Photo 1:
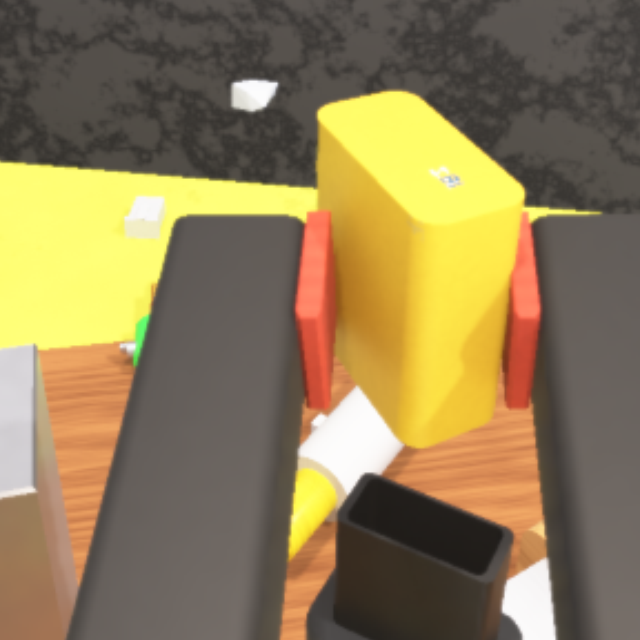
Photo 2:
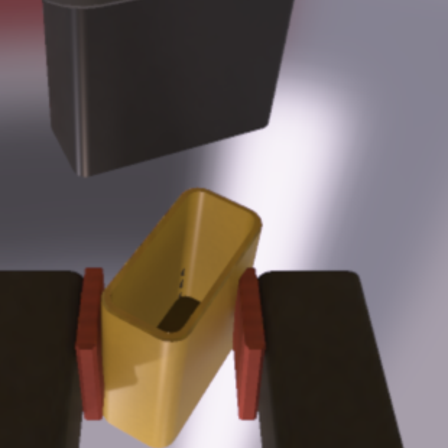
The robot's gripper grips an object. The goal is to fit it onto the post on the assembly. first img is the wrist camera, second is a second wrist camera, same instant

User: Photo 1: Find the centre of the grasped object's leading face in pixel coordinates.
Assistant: [400, 365]

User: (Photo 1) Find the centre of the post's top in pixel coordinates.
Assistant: [425, 524]

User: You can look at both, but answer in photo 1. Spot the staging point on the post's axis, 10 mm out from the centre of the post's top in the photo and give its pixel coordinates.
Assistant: [430, 466]

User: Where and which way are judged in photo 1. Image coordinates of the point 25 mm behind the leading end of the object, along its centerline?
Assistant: [414, 172]

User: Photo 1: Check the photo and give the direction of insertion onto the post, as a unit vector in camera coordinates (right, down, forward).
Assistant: [-0.06, 0.85, 0.52]

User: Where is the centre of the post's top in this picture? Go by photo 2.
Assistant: [161, 123]

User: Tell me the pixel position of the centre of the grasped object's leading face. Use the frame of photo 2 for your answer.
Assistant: [186, 257]

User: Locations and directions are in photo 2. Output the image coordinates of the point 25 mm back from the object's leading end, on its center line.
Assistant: [172, 363]

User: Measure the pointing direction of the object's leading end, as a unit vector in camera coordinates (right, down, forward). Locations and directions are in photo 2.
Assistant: [0.06, -0.64, -0.76]

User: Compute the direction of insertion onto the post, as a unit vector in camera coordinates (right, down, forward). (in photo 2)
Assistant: [0.06, -0.64, -0.76]

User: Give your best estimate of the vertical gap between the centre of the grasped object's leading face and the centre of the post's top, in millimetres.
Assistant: 23.3 mm

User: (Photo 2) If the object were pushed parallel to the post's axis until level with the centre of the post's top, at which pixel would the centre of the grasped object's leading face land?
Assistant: [204, 111]

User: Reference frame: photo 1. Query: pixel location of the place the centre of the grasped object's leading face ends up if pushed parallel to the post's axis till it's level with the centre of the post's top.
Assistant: [390, 509]

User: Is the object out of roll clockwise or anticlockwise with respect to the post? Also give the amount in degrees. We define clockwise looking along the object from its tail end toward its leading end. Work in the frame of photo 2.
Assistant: clockwise, 35°

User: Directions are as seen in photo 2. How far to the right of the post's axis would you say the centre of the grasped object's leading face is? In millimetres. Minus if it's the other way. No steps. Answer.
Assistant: 4.1

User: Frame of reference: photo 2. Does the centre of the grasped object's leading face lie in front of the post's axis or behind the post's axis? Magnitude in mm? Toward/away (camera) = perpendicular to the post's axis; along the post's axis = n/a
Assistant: behind, 2.3 mm

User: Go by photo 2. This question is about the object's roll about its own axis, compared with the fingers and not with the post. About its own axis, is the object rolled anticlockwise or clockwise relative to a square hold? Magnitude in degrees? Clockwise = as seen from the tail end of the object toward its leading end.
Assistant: anticlockwise, 30°

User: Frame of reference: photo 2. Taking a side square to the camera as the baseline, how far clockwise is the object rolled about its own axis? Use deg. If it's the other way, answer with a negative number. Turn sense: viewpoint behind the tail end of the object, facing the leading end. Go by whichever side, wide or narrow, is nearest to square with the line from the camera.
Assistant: -24

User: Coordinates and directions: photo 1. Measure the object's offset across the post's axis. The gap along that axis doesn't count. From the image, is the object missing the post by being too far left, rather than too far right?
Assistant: Yes

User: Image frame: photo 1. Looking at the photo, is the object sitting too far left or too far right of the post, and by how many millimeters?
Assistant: Too far left, 4.4 mm
